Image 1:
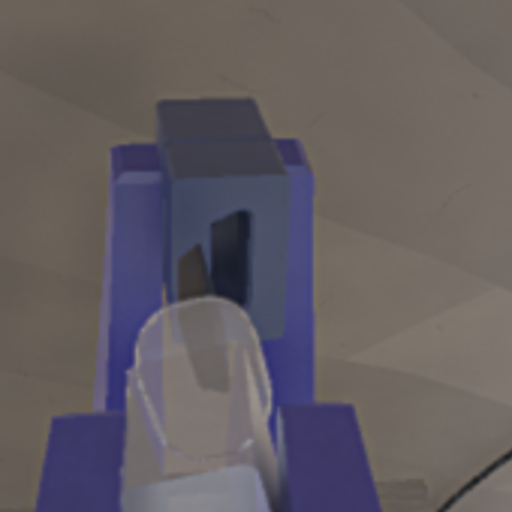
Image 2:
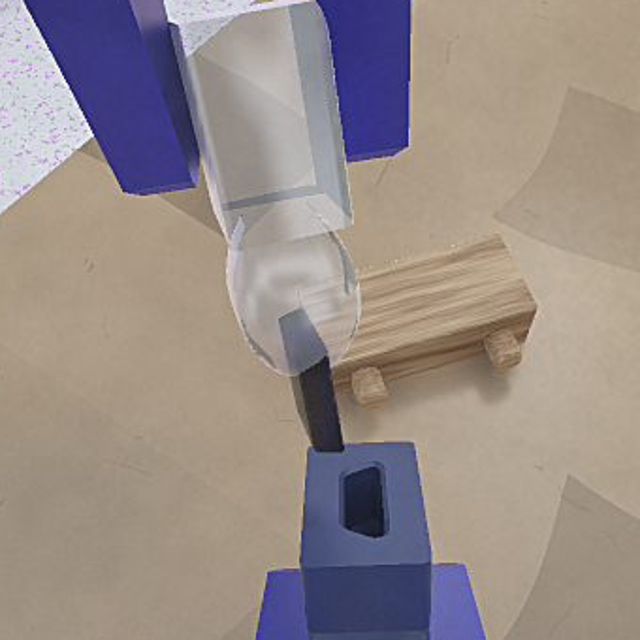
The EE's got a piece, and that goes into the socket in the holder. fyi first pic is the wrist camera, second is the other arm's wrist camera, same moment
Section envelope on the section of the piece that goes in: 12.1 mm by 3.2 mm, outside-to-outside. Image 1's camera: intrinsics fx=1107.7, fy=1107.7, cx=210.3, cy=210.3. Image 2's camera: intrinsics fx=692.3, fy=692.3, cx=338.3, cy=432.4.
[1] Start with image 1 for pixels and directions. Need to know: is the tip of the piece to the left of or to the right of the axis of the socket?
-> Left

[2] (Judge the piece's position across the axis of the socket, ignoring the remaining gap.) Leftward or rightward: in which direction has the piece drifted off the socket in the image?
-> Leftward

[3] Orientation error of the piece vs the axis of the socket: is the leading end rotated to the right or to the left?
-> Right

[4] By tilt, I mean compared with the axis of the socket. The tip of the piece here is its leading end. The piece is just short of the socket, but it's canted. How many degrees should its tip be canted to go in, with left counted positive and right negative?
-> +5°

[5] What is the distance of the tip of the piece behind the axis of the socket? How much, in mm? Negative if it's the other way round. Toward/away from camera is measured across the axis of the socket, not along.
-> -3

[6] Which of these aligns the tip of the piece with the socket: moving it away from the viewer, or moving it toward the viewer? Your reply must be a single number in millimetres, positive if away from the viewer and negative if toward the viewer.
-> 3

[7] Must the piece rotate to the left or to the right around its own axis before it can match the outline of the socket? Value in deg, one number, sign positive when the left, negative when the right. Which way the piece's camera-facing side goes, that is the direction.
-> -15

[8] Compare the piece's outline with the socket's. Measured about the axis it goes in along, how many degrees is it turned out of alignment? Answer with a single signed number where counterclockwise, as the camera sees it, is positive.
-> +15 degrees
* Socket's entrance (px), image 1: (230, 262)
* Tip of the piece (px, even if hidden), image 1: (200, 288)
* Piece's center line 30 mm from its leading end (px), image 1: (207, 460)
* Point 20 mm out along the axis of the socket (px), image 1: (255, 353)
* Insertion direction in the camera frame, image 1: [-0.12, -0.44, 0.89]
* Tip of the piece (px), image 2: (318, 428)
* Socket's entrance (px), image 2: (363, 496)
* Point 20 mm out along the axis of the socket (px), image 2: (356, 346)
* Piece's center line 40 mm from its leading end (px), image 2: (243, 33)
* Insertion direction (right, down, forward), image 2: [0.05, 0.83, 0.55]
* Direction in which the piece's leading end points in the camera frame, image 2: [0.14, 0.82, 0.55]
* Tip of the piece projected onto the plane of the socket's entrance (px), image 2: (323, 489)
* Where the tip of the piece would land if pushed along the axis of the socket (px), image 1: (191, 251)
